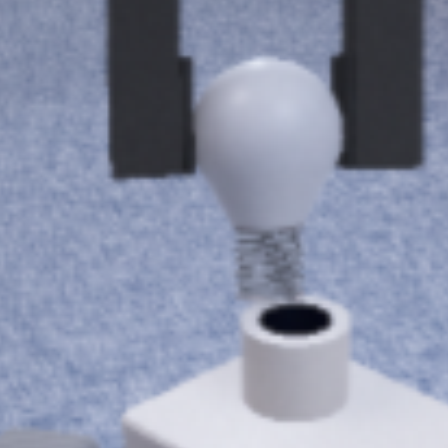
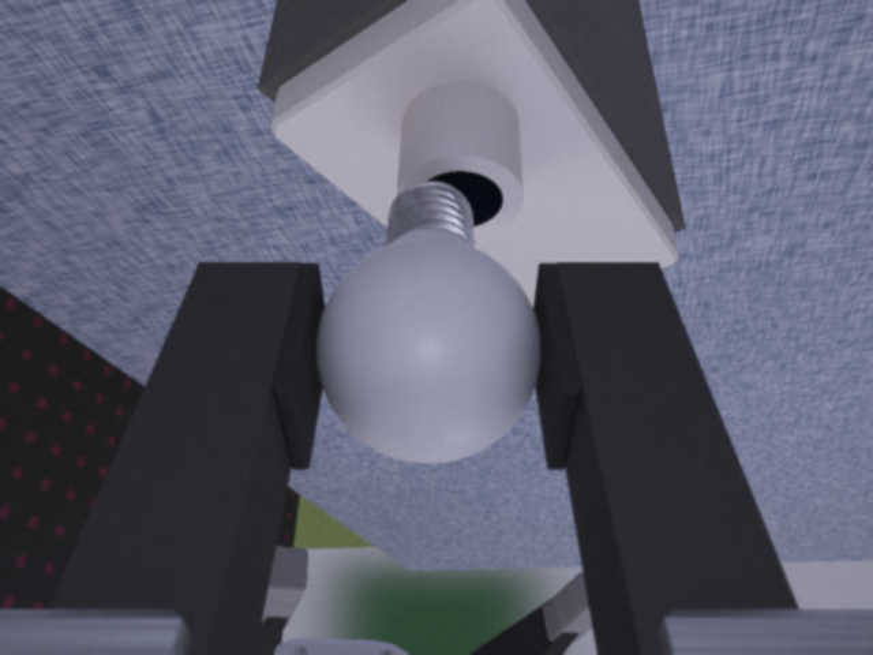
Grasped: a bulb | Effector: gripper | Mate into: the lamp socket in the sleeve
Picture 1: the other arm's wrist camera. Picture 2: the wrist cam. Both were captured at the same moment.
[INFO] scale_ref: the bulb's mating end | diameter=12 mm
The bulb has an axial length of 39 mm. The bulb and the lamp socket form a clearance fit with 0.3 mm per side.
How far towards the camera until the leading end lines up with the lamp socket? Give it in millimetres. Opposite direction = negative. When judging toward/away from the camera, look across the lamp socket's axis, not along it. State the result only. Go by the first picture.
1

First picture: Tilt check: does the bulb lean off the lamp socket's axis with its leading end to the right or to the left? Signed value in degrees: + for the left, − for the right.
-1

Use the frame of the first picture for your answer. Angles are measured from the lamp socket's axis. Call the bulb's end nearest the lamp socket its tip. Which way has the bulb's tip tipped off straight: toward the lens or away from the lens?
Toward the lens, by 18°.
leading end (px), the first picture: (269, 296)
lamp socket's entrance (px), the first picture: (295, 319)
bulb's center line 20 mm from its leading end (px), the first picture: (267, 174)
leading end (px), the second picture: (430, 216)
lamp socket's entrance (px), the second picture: (459, 201)
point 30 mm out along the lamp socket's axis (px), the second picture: (458, 392)
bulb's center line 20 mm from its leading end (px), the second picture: (429, 310)
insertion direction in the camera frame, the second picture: [0.02, -0.87, 0.50]
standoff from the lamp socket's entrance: 4 mm
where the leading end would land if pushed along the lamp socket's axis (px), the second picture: (431, 195)
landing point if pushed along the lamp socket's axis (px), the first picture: (269, 318)

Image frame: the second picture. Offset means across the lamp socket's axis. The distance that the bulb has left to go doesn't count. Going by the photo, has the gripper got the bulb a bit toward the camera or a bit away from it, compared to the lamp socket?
A bit toward the camera, 1 mm.

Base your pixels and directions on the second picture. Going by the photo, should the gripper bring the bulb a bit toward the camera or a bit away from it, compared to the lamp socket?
A bit away from the camera, 1 mm.
